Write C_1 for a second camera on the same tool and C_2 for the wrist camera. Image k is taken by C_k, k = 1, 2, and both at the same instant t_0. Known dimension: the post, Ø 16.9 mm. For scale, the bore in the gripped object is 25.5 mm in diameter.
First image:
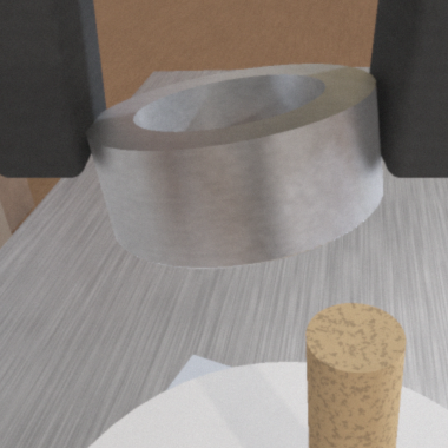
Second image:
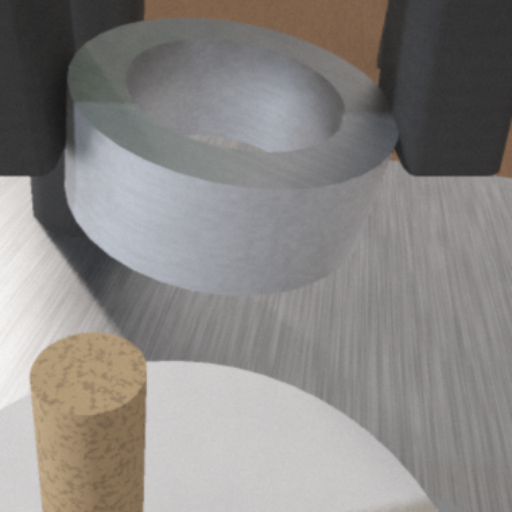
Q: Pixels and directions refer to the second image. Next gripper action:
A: Tilt the gripped object's top 4° left and 8° to the far side, pivoting on its bottom. Shift the gripped object 0.017 m left. Then guide it straight on.
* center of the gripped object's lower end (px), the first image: [246, 200]
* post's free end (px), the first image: [355, 335]
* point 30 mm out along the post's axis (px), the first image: [360, 183]
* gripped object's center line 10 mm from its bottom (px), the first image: [234, 133]
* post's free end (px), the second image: [89, 370]
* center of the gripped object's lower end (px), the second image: [217, 189]
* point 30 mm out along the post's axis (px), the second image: [83, 192]
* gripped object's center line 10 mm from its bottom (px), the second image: [230, 123]
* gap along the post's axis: 0.030 m
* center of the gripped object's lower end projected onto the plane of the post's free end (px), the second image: [202, 363]
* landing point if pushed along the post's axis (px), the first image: [259, 353]

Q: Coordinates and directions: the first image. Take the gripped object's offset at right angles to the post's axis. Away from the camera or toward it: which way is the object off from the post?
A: toward
